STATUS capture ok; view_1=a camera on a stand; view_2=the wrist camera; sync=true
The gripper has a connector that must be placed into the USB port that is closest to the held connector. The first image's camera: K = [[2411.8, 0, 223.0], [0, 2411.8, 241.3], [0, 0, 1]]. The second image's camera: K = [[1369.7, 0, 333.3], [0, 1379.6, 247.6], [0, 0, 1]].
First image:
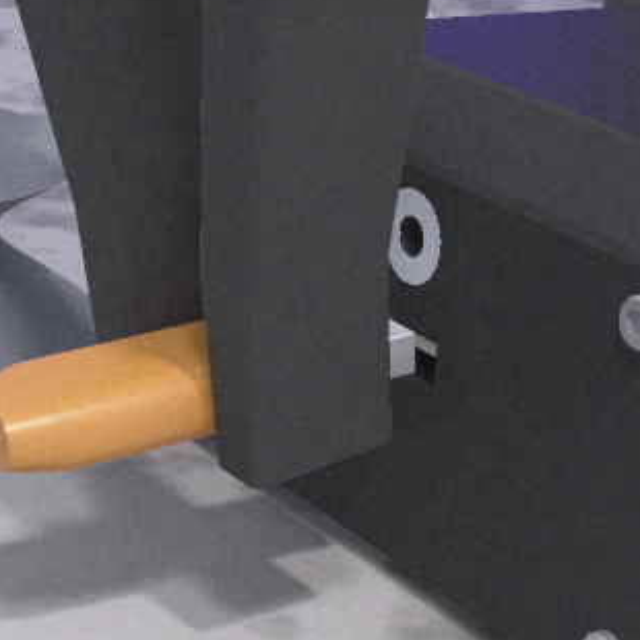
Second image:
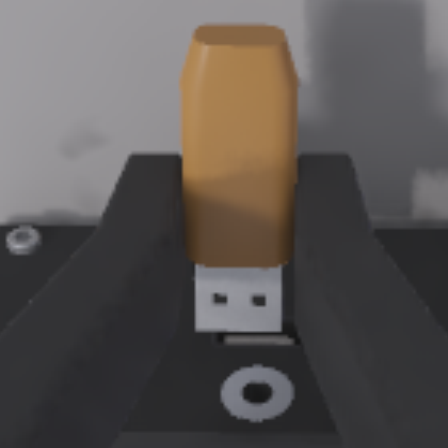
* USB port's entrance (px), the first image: (401, 344)
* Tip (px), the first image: (382, 333)
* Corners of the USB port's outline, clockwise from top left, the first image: (370, 305), (438, 341), (434, 386), (366, 347)
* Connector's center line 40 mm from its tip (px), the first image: (24, 421)
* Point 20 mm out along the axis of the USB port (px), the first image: (236, 368)
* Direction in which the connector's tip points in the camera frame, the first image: [0.87, -0.19, 0.46]
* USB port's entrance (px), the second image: (259, 332)
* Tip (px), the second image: (239, 322)
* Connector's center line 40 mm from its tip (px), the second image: (239, 66)
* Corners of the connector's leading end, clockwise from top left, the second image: (197, 311), (282, 313), (282, 333), (195, 331)
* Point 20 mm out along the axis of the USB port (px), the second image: (258, 225)
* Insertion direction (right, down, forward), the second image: [-0.03, 0.75, 0.66]
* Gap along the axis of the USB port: 4.5 mm
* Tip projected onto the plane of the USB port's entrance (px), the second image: (239, 345)
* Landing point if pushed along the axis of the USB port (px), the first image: (419, 328)
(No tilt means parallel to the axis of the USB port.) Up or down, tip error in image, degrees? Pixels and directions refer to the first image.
Up 5°
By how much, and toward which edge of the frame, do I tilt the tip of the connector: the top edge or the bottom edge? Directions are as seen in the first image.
5° toward the bottom edge
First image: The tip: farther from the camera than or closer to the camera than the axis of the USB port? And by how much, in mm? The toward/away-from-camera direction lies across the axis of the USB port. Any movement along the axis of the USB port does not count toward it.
Closer, 3.5 mm
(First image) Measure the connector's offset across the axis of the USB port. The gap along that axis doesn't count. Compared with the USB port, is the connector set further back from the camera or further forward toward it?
Further forward
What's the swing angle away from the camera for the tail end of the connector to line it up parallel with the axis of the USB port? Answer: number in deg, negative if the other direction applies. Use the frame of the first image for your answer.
-3
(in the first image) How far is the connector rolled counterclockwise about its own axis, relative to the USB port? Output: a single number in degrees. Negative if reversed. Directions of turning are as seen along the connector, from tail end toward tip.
0
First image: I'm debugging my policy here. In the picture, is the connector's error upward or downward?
Upward
